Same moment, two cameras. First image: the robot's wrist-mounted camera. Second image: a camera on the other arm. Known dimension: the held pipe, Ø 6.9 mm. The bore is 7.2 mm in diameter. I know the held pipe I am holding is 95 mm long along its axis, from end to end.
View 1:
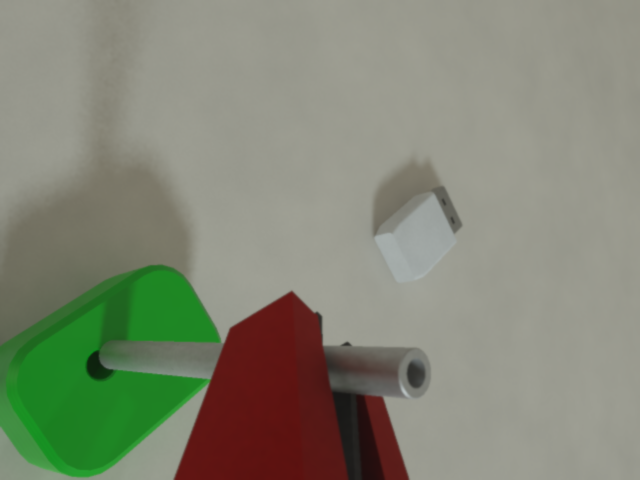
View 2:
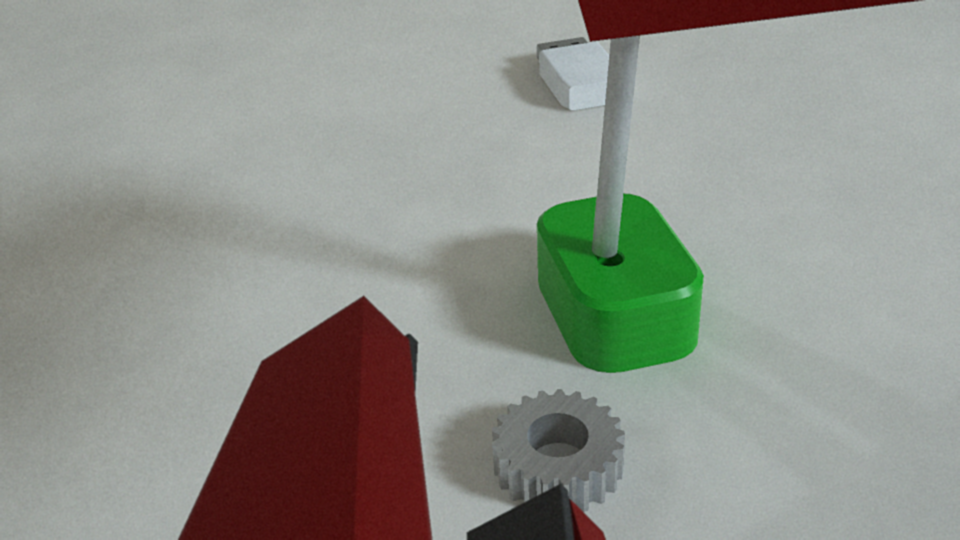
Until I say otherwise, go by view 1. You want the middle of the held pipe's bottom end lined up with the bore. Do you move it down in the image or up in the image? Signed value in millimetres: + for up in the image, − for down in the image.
-2.1
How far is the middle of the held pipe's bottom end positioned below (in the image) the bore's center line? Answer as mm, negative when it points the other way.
-2.1
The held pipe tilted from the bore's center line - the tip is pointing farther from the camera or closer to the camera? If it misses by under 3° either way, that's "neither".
neither
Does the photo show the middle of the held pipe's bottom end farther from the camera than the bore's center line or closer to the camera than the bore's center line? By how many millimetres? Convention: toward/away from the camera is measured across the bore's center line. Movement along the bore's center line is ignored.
Farther, 2.6 mm
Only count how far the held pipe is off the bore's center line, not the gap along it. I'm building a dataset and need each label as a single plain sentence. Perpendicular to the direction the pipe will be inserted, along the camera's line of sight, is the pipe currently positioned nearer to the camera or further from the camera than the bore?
It is positioned further from the camera.
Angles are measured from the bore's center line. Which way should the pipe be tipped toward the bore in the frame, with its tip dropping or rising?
dropping
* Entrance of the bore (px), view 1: (101, 364)
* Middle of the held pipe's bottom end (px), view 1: (112, 354)
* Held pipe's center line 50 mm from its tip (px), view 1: (228, 361)
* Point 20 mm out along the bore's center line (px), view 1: (138, 362)
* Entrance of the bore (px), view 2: (609, 257)
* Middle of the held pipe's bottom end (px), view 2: (604, 250)
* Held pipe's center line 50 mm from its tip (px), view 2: (620, 85)
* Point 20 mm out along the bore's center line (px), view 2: (611, 195)
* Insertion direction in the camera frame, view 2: [0.06, 0.81, 0.59]
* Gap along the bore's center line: 0.4 mm
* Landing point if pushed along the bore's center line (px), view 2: (604, 251)
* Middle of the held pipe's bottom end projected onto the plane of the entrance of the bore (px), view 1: (112, 354)
